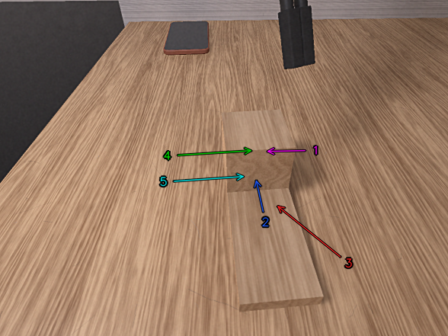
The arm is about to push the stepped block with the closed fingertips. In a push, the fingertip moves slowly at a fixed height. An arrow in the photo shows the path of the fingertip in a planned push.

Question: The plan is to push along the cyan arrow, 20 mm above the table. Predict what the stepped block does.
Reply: It slides along with almost no turn.
